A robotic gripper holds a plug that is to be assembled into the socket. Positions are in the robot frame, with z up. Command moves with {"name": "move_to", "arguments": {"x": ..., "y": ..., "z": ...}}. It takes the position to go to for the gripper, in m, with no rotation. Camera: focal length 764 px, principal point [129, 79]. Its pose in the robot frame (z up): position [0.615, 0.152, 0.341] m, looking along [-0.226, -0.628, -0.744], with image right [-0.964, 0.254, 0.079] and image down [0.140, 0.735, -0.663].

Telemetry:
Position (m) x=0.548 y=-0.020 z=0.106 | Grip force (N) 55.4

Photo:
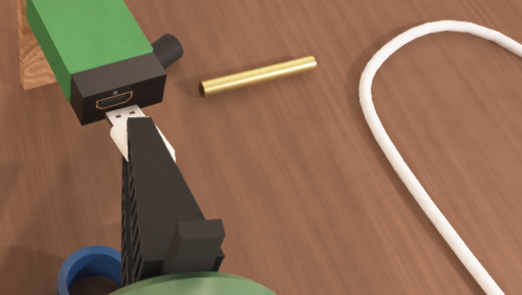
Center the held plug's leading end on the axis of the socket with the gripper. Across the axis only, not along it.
{"name": "move_to", "arguments": {"x": 0.549, "y": -0.020, "z": 0.108}}

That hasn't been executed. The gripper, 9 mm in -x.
{"name": "move_to", "arguments": {"x": 0.539, "y": -0.020, "z": 0.106}}
